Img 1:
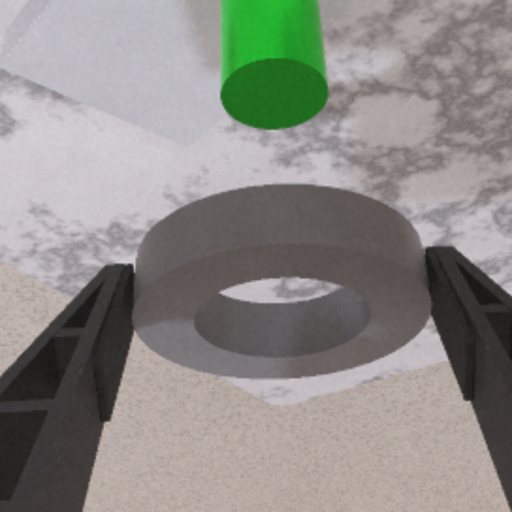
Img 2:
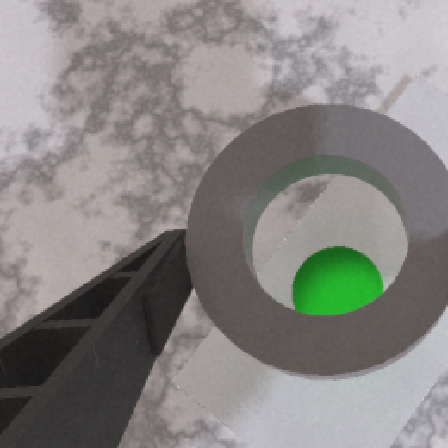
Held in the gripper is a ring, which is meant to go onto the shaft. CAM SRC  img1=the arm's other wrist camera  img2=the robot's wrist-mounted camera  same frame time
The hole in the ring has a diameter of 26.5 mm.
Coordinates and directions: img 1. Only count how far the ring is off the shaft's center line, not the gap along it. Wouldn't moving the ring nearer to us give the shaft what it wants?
Yes
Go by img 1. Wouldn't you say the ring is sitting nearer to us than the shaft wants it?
No
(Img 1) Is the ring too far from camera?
Yes
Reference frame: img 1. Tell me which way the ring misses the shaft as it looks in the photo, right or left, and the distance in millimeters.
Left, 0.7 millimeters
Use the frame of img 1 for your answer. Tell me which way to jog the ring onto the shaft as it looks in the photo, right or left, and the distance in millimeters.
Right, 0.7 millimeters
